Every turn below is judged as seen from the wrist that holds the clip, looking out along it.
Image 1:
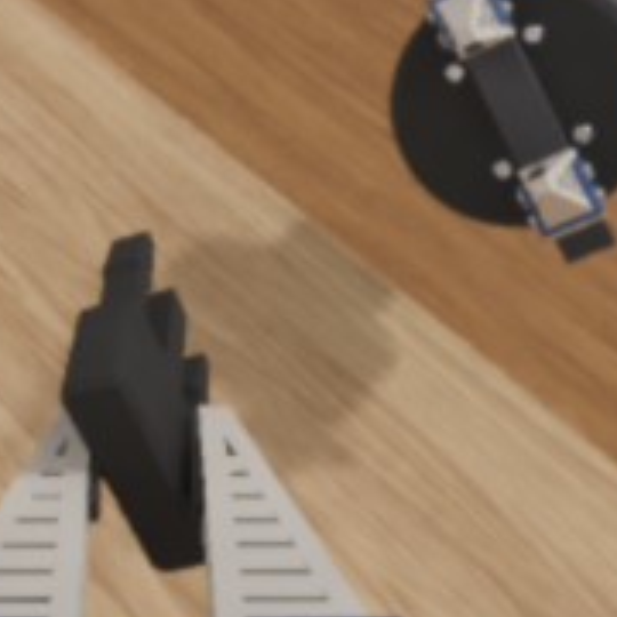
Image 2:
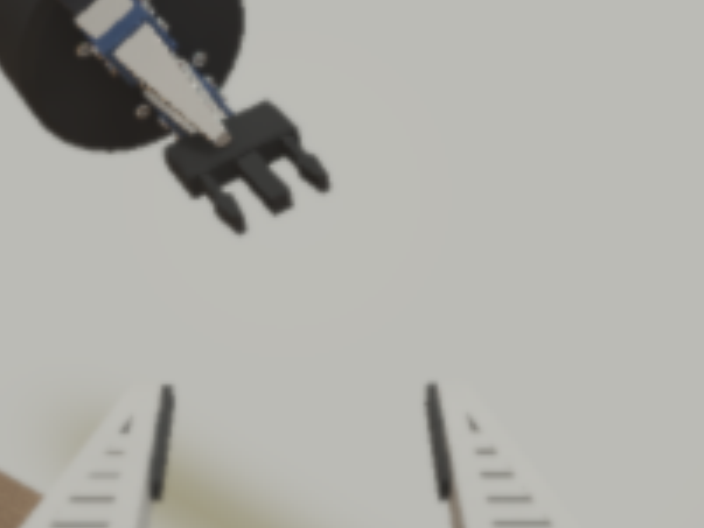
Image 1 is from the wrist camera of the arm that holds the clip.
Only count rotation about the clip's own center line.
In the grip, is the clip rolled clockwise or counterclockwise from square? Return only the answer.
Counterclockwise
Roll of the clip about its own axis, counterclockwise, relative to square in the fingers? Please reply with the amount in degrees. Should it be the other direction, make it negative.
21
